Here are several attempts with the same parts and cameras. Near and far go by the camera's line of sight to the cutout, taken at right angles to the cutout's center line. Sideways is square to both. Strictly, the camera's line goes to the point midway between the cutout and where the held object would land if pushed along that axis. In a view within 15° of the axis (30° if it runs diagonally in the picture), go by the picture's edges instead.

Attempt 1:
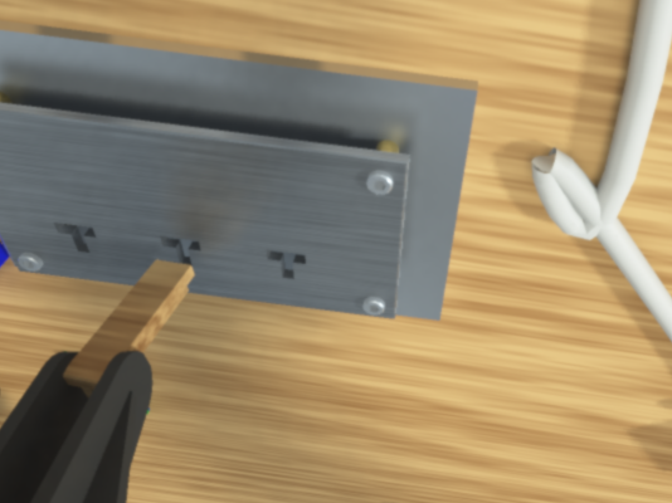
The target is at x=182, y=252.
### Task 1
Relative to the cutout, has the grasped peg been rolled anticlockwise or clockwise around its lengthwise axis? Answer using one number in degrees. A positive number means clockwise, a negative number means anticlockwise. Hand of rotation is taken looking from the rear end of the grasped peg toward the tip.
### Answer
-6
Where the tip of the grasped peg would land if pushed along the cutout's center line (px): x=188, y=258
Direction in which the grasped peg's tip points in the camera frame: [0.21, -0.60, 0.77]

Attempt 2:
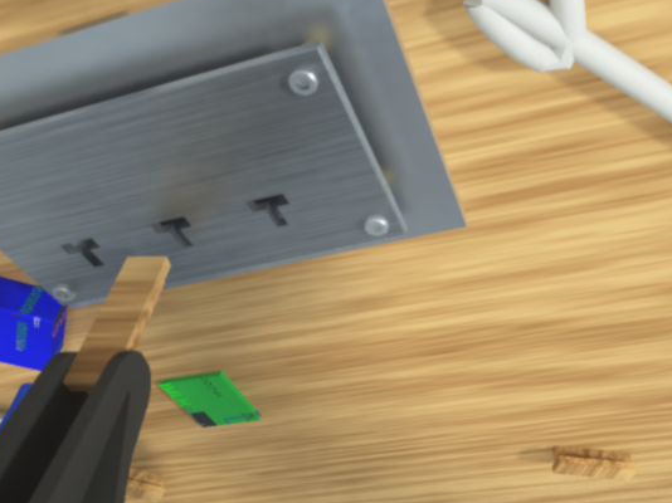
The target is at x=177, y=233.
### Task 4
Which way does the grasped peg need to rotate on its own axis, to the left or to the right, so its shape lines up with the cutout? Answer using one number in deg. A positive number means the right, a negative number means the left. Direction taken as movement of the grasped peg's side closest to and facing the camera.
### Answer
-16
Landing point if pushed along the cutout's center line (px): x=164, y=247
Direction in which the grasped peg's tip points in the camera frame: [0.01, -0.67, 0.74]

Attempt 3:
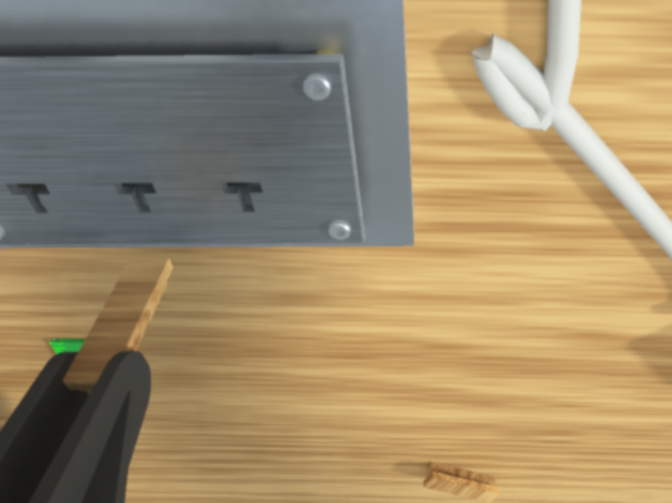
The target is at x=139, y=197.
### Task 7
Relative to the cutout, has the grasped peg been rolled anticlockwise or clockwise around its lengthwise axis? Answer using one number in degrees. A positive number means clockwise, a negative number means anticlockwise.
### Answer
0
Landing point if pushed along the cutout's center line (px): x=173, y=234
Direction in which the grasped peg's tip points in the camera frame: [0.02, -0.65, 0.76]
